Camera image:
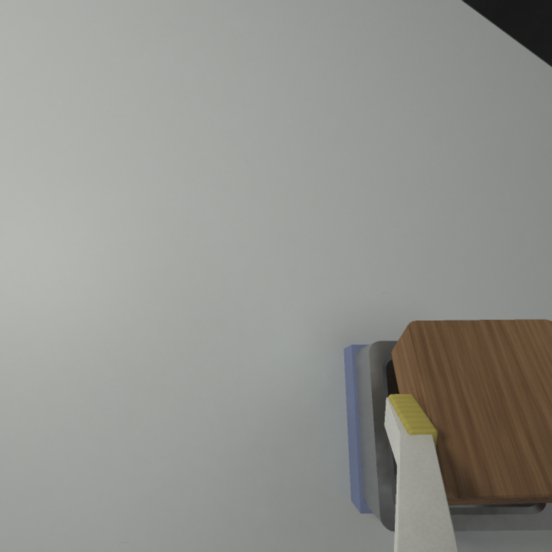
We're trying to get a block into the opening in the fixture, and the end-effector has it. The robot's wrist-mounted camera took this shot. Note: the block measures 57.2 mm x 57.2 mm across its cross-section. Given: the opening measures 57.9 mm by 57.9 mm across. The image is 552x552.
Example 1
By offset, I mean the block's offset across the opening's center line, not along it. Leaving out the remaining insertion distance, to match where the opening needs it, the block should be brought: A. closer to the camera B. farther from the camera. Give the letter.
B
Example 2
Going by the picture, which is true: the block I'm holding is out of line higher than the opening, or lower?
higher
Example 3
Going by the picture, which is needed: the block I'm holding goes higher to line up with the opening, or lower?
lower
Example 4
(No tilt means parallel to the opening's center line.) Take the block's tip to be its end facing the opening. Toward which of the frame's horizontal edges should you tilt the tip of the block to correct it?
Toward the top edge
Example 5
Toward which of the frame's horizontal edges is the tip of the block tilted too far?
Toward the bottom edge
